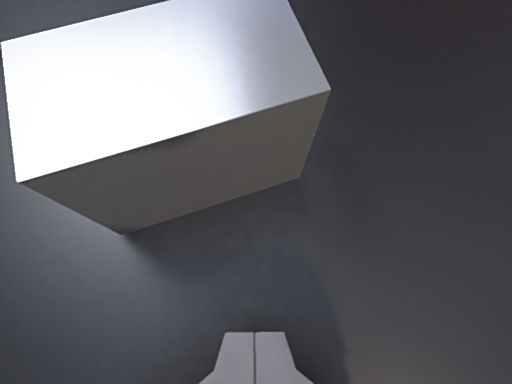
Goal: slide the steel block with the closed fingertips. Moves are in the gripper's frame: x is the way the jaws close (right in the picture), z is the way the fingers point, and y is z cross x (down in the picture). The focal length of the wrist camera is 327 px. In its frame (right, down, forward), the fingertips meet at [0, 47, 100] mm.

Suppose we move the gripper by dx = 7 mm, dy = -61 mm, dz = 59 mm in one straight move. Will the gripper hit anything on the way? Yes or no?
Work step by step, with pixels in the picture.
Path of the gripper's tip: [254, 344] to [270, 112]
Height above the table: 21 mm to 16 mm
After 52 mm, a finger hits the steel block at [242, 176].
Answer: Yes
